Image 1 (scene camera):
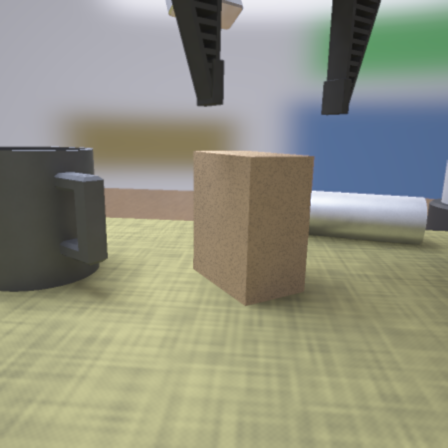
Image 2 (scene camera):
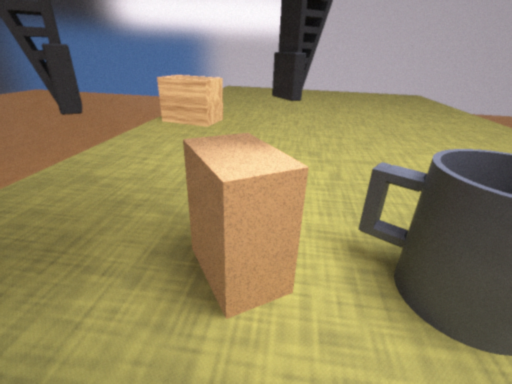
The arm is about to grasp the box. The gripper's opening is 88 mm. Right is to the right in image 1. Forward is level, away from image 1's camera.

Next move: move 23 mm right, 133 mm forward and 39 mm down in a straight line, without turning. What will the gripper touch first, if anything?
Nothing
